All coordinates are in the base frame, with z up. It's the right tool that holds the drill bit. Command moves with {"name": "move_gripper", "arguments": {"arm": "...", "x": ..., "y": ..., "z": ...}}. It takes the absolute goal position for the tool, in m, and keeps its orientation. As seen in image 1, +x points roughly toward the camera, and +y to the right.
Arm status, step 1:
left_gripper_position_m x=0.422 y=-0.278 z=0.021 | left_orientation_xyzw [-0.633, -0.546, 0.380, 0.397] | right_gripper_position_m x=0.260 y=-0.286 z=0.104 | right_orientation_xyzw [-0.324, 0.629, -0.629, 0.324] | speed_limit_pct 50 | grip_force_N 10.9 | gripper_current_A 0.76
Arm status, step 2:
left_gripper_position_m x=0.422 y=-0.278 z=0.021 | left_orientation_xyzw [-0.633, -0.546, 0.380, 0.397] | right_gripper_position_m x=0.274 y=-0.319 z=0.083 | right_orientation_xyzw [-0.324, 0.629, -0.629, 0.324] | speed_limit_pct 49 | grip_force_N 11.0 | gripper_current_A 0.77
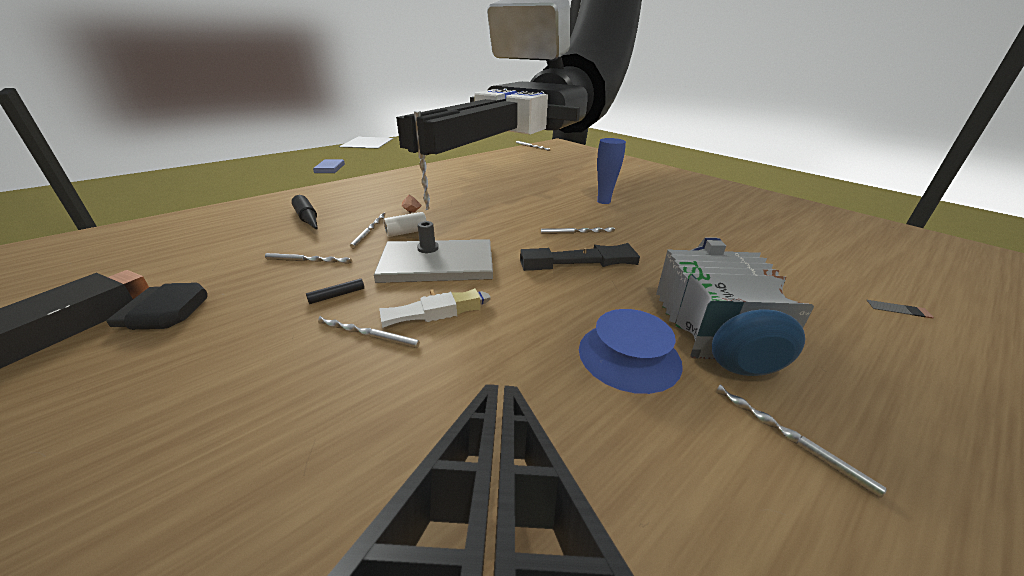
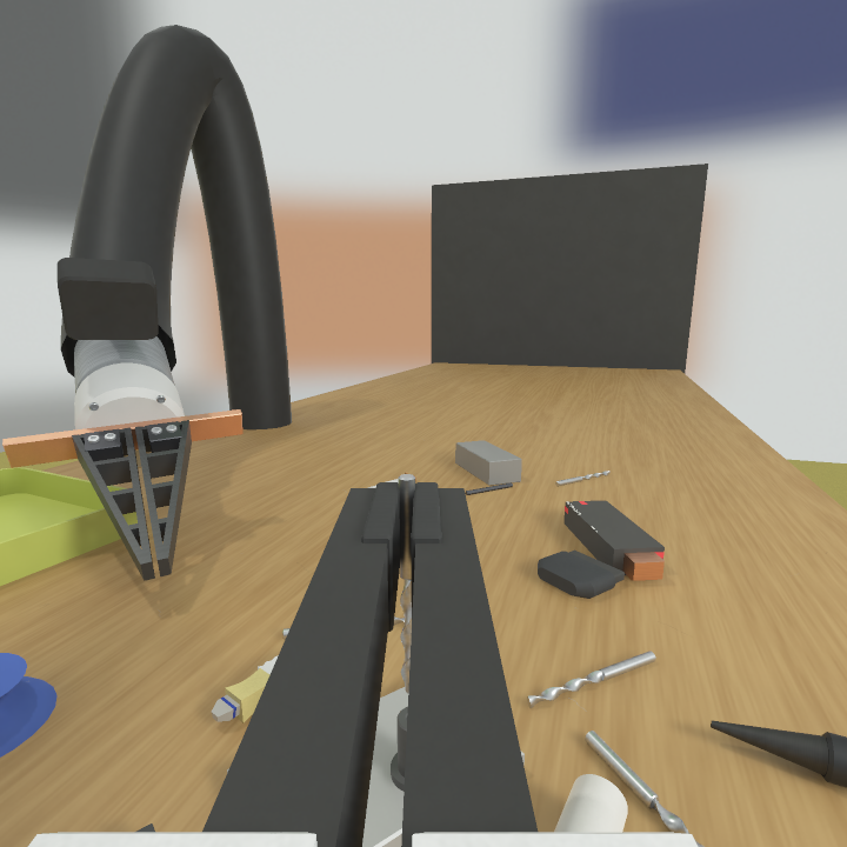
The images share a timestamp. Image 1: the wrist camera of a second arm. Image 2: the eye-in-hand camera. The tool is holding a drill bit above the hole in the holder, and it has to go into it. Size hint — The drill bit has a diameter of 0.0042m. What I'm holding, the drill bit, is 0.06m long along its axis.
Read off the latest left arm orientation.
[-0.633, -0.546, 0.380, 0.397]
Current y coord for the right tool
-0.319 m
